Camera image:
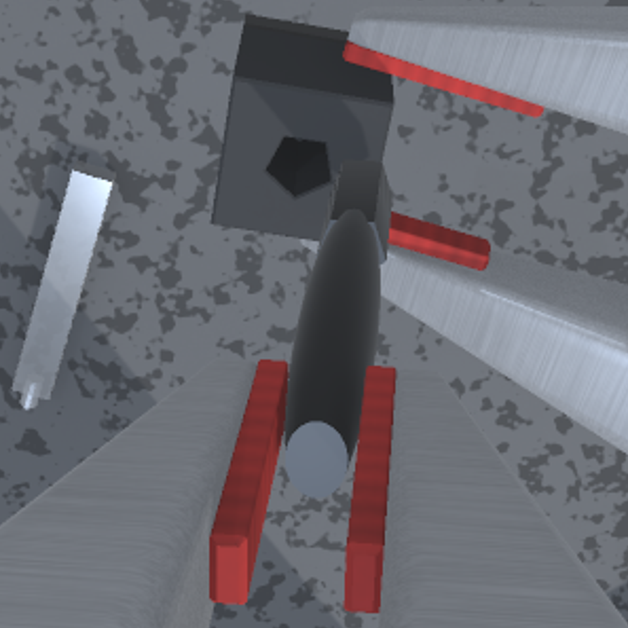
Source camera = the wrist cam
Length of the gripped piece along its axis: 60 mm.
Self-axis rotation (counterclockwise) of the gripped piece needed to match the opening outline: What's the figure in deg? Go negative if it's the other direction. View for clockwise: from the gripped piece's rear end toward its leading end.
-9

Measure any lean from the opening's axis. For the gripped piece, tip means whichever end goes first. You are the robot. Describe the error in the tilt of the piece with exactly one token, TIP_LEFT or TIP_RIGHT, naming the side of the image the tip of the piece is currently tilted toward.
TIP_RIGHT

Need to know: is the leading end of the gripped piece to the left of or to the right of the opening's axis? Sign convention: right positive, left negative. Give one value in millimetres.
7.1

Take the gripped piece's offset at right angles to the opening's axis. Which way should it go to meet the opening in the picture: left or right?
Left

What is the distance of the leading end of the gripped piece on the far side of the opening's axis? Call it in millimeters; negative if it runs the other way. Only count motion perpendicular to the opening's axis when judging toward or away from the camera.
0.6

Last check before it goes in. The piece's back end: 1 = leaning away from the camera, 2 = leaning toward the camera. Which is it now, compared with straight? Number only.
2
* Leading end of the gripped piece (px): (362, 184)
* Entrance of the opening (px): (300, 166)
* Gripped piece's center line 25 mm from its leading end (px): (347, 270)
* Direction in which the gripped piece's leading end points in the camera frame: [0.06, -0.37, 0.93]
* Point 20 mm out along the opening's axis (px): (294, 247)
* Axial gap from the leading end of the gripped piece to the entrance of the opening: 3.4 mm
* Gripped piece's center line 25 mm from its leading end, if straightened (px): (365, 294)
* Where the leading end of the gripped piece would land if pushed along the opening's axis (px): (361, 172)
